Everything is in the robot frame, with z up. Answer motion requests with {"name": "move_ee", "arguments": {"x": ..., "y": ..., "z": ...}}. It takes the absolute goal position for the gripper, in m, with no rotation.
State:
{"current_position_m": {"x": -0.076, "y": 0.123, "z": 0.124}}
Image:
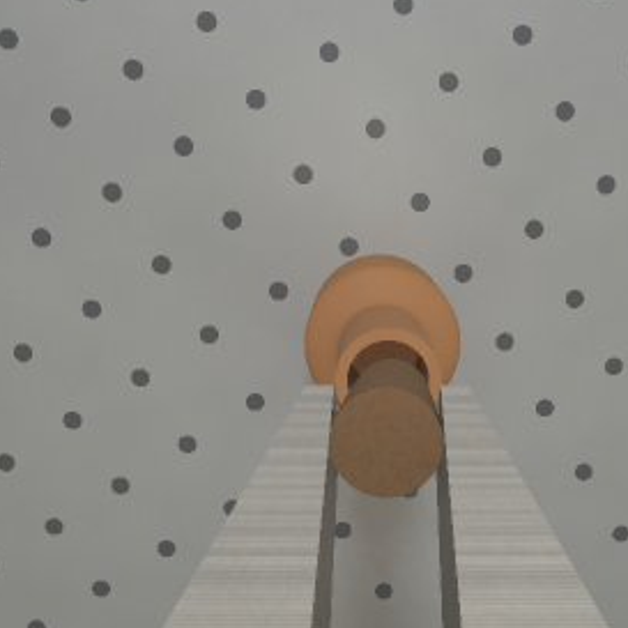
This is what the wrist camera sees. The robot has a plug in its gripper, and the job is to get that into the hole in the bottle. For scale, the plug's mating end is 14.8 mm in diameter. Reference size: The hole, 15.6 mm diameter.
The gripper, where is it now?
{"x": -0.076, "y": 0.123, "z": 0.124}
